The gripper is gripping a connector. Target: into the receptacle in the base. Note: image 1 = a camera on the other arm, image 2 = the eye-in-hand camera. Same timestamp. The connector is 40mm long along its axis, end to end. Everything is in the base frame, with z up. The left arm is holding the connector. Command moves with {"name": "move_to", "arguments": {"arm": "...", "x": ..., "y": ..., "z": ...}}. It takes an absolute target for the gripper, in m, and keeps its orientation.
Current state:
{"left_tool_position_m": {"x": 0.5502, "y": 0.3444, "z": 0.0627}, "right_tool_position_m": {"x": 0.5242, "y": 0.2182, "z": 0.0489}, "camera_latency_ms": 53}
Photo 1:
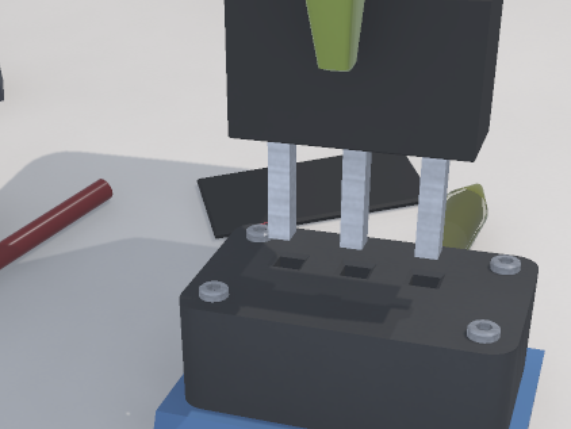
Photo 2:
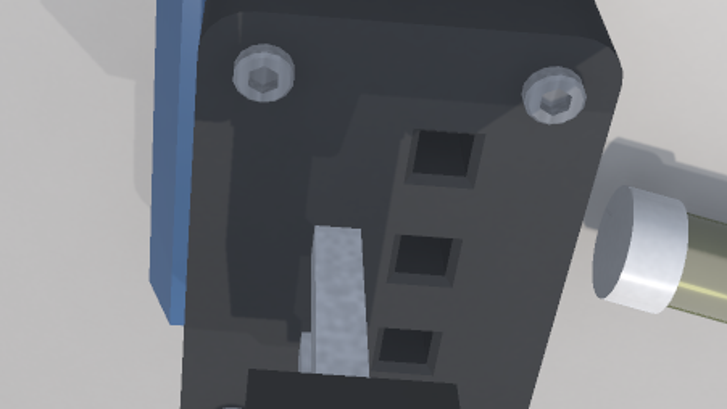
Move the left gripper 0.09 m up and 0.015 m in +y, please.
{"name": "move_to", "arguments": {"arm": "left", "x": 0.5502, "y": 0.3594, "z": 0.1527}}
